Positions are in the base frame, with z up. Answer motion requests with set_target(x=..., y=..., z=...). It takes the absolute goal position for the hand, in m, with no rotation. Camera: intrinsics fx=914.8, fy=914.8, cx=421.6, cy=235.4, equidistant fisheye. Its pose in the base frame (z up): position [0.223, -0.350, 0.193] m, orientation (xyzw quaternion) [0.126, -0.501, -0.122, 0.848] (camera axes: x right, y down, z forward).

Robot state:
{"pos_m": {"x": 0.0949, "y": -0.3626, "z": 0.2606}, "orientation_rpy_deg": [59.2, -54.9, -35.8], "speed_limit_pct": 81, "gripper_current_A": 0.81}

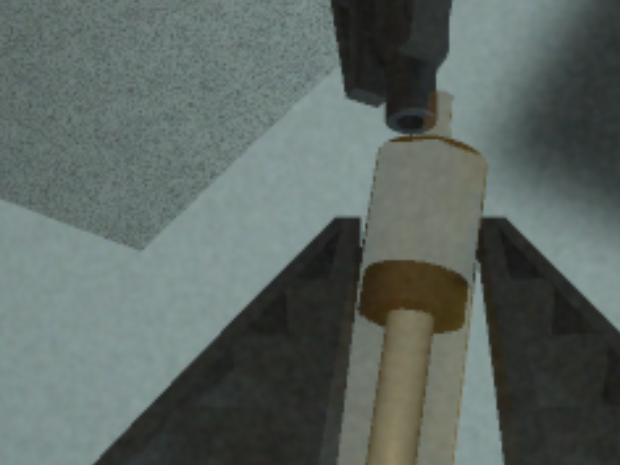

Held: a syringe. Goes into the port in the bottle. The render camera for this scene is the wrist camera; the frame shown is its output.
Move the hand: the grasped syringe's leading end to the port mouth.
set_target(x=0.0833, y=-0.3589, z=0.2624)
